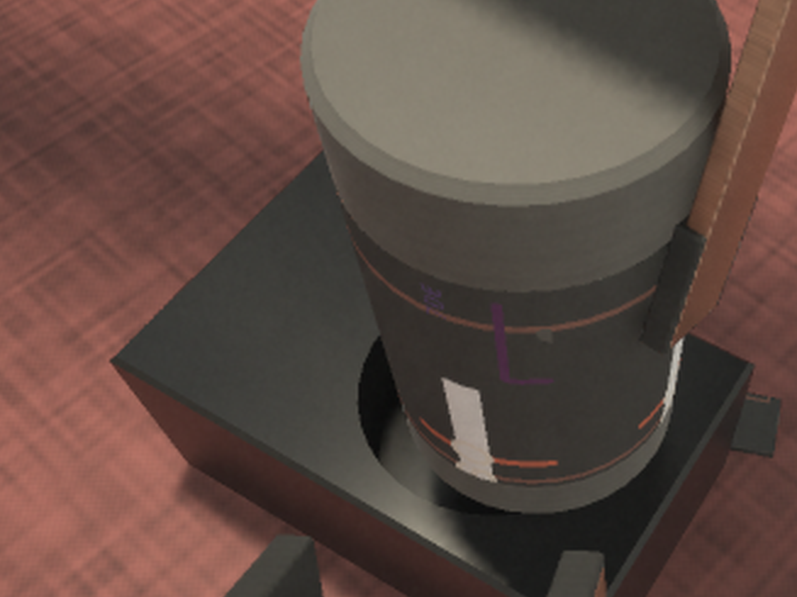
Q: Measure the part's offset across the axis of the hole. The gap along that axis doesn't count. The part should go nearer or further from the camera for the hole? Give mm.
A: Further, 4.2 mm.
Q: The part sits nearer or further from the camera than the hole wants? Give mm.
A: Nearer, 4.2 mm.
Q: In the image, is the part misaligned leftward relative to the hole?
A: No
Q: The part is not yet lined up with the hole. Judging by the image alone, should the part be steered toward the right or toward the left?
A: Toward the left
